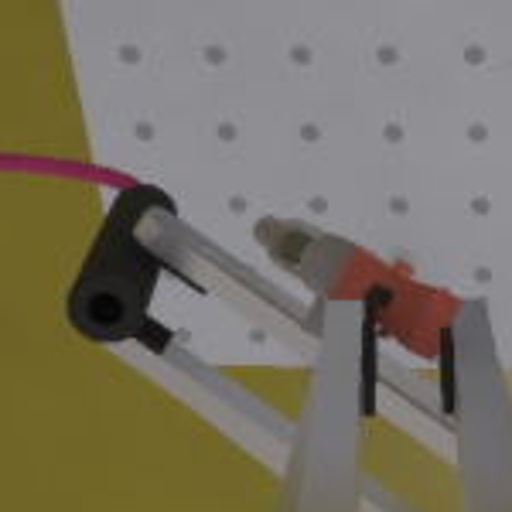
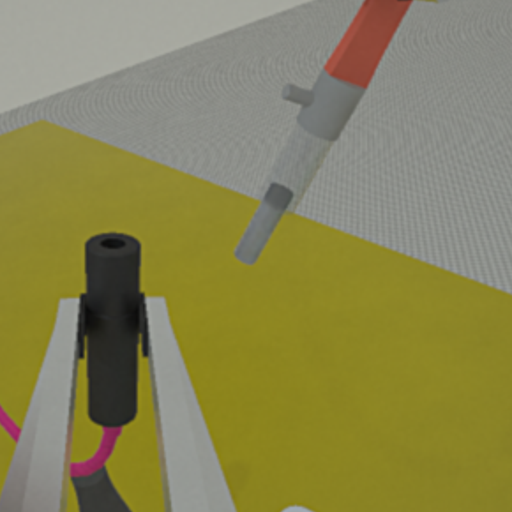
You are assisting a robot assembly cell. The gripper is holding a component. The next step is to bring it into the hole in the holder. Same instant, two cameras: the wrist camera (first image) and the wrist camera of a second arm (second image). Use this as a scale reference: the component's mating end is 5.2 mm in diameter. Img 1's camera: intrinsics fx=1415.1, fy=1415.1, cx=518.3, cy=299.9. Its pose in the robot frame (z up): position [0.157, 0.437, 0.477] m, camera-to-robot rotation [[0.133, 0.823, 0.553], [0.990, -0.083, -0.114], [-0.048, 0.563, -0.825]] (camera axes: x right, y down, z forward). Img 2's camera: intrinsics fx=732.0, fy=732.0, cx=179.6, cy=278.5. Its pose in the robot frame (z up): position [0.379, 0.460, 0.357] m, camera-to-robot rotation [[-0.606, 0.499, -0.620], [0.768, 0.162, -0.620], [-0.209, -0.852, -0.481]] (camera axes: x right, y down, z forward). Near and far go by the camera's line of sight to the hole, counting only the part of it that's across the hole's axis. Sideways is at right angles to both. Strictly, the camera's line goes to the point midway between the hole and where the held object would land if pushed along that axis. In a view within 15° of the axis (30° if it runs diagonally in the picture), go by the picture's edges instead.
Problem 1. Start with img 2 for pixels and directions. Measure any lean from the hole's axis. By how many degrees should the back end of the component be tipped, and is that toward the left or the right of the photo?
20°, toward the left.

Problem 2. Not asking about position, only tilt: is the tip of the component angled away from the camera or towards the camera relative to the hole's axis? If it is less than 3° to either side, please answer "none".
Away

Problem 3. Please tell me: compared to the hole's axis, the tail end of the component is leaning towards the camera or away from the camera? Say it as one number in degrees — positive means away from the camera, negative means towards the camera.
-7

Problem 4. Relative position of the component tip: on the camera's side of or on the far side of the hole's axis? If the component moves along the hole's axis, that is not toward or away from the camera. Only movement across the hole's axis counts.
Camera's side

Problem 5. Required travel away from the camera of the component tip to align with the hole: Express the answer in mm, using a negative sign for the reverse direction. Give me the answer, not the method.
10.2
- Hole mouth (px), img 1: (105, 309)
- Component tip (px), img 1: (268, 231)
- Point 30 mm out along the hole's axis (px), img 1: (72, 388)
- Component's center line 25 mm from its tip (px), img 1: (314, 256)
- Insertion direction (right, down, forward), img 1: [-0.11, -0.38, 0.92]
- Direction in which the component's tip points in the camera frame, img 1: [-0.43, -0.19, 0.88]
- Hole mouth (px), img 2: (113, 243)
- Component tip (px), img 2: (244, 257)
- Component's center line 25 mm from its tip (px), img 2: (299, 160)
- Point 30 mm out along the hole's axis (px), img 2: (113, 114)
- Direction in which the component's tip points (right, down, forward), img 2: [-0.38, 0.75, 0.54]
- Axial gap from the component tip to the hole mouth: 3.0 mm
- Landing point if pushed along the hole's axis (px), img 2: (243, 269)
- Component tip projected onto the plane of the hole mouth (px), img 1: (269, 225)

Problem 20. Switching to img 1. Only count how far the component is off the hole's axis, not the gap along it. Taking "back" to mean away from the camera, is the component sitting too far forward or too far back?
too far forward

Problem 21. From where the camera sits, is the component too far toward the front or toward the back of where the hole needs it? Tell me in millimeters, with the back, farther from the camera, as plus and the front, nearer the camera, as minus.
-22.6 mm
